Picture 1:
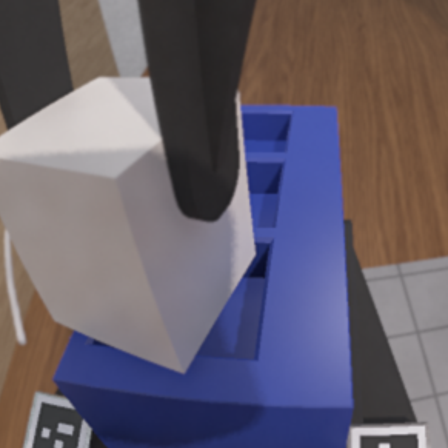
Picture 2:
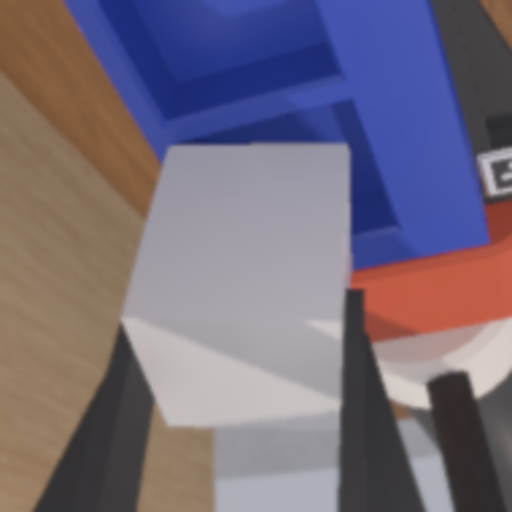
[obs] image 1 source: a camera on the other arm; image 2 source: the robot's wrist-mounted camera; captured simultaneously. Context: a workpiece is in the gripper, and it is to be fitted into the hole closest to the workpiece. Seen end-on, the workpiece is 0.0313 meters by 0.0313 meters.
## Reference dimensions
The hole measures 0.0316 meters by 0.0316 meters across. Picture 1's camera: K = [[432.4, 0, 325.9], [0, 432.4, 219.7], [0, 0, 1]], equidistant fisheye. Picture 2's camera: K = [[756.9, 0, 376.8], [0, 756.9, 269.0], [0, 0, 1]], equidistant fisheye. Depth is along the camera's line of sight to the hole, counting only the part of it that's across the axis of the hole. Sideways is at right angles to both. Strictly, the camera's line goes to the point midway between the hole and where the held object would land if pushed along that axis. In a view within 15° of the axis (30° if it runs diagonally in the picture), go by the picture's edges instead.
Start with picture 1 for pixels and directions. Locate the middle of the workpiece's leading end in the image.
(154, 287)
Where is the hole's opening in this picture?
(185, 287)
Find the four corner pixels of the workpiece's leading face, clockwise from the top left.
(137, 227), (255, 254), (184, 373), (54, 320)
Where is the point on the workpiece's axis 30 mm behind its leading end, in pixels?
(114, 154)
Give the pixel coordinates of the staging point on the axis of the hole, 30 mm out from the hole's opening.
(156, 155)
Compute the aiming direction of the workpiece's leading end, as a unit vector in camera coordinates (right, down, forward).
[-0.01, 0.80, 0.60]
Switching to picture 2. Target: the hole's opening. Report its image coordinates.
(291, 189)
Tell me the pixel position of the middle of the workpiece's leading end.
(265, 209)
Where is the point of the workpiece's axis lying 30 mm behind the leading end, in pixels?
(247, 341)
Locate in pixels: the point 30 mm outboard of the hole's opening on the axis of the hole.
(281, 320)
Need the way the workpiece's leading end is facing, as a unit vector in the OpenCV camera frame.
[0.00, -0.76, 0.65]
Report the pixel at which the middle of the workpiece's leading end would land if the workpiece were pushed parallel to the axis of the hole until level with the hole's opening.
(266, 203)
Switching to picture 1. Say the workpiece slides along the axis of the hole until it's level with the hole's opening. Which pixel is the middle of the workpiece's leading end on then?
(156, 292)
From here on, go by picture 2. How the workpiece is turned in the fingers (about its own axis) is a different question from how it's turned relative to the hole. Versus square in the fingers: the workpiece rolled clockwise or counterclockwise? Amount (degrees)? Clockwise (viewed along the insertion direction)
0 degrees
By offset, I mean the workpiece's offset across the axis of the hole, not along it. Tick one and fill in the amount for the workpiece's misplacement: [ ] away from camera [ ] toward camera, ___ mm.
Away from camera, 4.3 mm
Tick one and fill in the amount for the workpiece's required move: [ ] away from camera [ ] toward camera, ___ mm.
Toward camera, 4.3 mm
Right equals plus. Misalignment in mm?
-4.4 mm
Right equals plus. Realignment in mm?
4.4 mm
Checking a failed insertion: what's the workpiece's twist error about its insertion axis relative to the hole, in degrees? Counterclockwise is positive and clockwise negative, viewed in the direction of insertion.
-16°
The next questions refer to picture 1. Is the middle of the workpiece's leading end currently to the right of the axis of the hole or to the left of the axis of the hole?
left
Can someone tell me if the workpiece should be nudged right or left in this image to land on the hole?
It should be nudged right.
